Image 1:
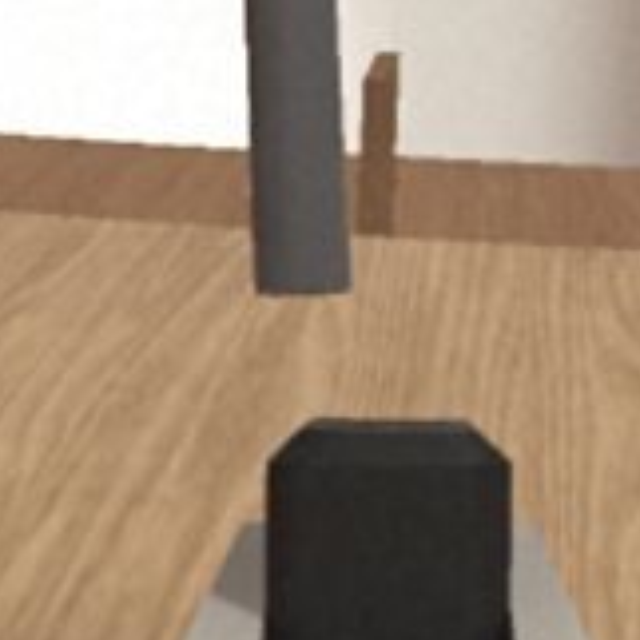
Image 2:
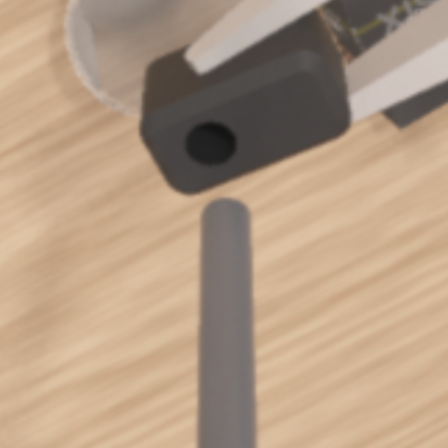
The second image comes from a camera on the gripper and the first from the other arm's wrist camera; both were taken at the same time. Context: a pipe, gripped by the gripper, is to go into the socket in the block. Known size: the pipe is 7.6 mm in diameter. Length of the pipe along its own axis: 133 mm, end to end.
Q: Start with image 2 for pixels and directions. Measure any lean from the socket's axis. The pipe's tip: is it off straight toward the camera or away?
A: Toward, by 4°.
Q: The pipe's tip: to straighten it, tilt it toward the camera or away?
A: Away, by 4°.
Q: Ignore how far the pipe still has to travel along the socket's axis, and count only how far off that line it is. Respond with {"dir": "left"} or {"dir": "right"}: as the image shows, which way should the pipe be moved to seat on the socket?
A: {"dir": "left"}
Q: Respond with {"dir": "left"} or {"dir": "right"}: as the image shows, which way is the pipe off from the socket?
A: {"dir": "right"}
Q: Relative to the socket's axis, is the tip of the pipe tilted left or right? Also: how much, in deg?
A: 0°
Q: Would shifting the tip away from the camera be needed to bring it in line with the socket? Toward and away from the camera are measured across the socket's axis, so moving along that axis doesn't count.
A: No
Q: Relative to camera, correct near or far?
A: Near
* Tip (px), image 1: [303, 293]
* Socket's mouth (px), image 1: [395, 421]
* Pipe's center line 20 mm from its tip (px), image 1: [291, 37]
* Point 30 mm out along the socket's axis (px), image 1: [397, 31]
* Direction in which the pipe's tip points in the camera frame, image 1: [0.06, 0.97, -0.25]
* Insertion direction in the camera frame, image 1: [-0.01, 0.98, -0.22]
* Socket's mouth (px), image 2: [210, 144]
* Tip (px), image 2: [226, 217]
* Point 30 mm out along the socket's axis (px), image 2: [209, 262]
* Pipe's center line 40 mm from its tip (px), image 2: [226, 416]
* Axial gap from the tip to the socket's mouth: 9.8 mm
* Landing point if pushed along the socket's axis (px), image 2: [225, 181]
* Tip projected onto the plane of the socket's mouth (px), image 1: [301, 420]
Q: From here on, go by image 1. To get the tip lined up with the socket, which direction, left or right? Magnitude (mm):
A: Right, 7.1 mm
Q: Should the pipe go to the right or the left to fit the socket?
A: It should go to the right.
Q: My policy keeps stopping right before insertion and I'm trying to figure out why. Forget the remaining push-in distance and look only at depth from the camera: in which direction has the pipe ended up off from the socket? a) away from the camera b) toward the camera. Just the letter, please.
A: a
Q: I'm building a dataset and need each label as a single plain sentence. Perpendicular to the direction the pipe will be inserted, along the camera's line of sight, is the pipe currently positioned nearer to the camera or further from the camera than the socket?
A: It is positioned further from the camera.
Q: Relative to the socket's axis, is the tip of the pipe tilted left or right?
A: Right
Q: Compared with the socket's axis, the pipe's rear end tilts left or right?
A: Left
